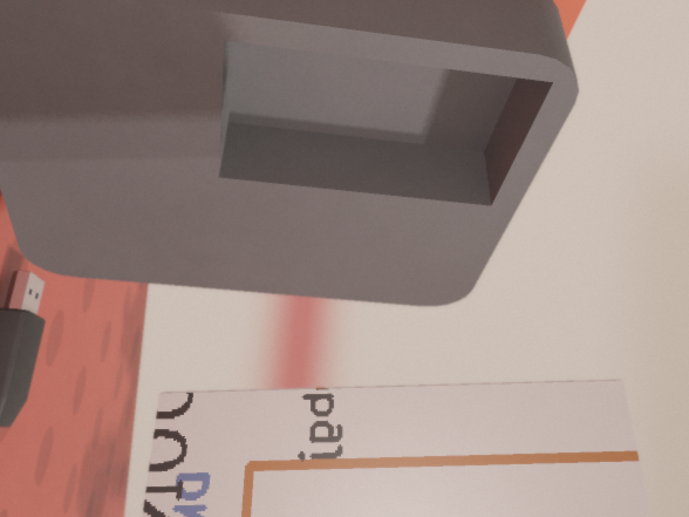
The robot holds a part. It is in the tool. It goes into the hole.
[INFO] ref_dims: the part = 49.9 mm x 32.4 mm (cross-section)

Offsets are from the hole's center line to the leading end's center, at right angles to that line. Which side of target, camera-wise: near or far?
Near.

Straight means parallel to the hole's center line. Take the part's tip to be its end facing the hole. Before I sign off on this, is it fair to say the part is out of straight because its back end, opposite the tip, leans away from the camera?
Yes

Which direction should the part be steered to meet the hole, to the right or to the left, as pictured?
It should be steered to the left.

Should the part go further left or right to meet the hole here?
left

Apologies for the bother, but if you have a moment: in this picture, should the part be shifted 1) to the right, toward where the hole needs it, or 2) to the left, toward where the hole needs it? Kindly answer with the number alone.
2
